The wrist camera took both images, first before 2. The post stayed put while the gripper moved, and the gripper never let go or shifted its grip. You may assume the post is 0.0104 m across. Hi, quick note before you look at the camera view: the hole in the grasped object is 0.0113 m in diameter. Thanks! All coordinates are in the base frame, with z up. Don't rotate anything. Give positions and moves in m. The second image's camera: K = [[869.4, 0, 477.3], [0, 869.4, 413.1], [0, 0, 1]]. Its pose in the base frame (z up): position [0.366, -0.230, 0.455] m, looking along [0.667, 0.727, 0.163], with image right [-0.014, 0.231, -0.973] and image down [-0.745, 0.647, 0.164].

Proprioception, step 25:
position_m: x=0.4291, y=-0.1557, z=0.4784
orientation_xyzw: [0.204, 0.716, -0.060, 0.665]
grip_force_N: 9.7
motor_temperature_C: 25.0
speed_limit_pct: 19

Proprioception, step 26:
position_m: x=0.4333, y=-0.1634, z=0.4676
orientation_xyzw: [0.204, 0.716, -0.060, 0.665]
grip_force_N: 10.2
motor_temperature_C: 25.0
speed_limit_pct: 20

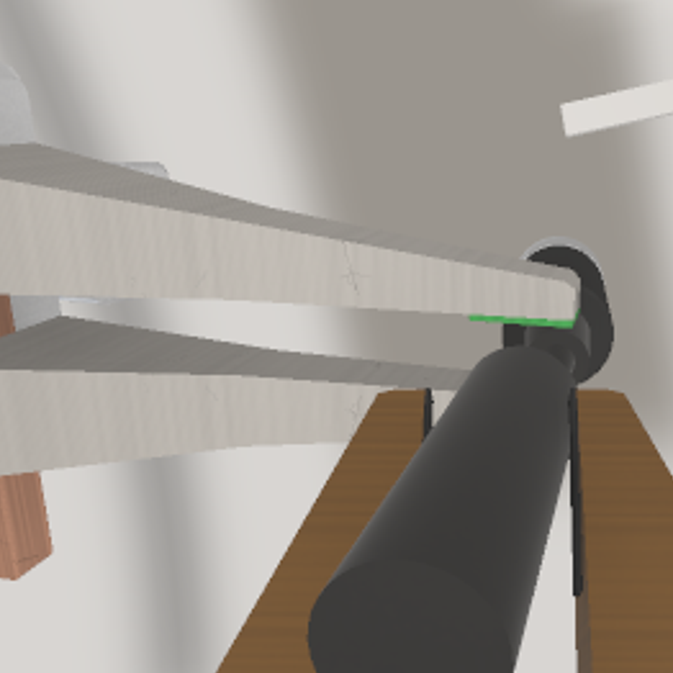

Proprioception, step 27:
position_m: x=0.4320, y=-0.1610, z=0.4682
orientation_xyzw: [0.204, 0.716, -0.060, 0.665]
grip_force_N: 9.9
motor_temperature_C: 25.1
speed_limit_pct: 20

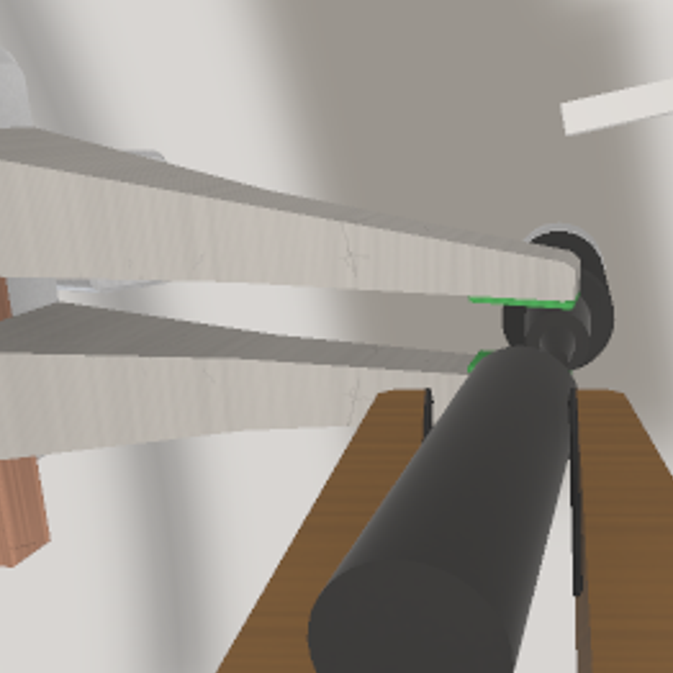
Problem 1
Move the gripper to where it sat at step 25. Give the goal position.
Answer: x=0.4291, y=-0.1557, z=0.4784

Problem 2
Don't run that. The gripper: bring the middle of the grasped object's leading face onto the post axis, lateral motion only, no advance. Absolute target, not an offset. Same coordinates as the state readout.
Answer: x=0.4325, y=-0.1619, z=0.4635
